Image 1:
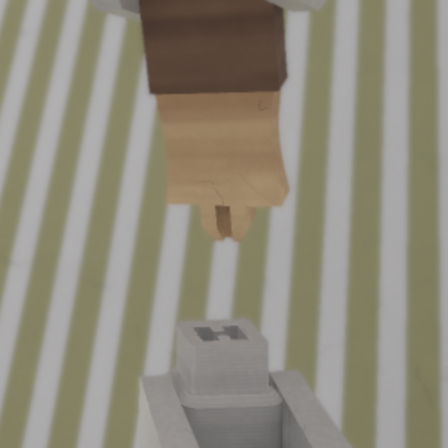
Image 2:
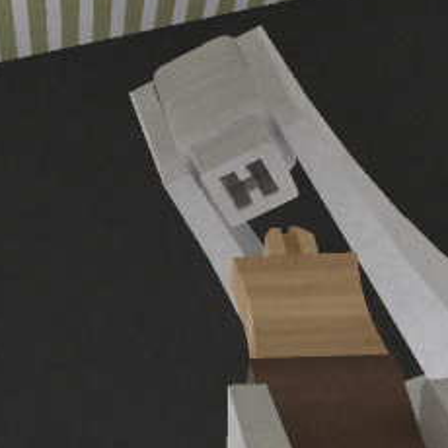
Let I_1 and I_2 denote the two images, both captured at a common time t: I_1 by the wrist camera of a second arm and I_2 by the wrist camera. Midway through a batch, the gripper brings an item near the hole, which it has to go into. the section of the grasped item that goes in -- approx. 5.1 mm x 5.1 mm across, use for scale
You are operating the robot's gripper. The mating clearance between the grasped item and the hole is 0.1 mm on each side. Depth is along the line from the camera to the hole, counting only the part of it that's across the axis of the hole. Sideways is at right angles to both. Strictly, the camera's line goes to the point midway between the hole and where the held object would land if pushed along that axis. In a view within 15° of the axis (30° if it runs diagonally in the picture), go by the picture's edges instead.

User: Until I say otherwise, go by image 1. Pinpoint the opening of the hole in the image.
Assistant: [220, 331]
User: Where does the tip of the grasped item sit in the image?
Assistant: [230, 236]
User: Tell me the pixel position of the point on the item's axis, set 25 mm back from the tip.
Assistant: [212, 30]
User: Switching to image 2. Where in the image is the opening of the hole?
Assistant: [249, 185]
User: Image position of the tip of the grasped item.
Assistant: [283, 237]
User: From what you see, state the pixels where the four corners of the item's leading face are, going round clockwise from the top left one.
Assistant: [270, 228], [298, 227], [295, 245], [268, 246]
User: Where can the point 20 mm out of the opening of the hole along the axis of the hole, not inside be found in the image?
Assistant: [293, 293]
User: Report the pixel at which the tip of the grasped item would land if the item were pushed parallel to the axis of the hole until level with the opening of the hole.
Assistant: [258, 177]
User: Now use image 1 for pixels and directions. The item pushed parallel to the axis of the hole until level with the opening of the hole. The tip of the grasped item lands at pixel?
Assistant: [230, 329]
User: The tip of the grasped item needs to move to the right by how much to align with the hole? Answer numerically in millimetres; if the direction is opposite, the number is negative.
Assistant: -1.1
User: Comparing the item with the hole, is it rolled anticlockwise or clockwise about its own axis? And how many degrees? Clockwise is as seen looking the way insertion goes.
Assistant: Clockwise, 28°
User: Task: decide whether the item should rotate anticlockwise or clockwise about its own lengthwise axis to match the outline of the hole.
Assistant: Anticlockwise
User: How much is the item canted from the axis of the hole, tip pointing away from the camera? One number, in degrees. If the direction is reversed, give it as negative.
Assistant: 9
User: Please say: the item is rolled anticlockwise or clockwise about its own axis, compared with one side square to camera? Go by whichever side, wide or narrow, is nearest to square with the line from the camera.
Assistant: Clockwise
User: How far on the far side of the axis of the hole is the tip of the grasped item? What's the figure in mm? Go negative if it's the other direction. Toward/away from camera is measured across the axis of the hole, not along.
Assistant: 0.8
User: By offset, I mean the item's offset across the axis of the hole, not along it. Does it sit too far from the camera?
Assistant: Yes.
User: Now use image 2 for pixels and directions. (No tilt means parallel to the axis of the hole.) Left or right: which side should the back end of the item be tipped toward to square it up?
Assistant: Right
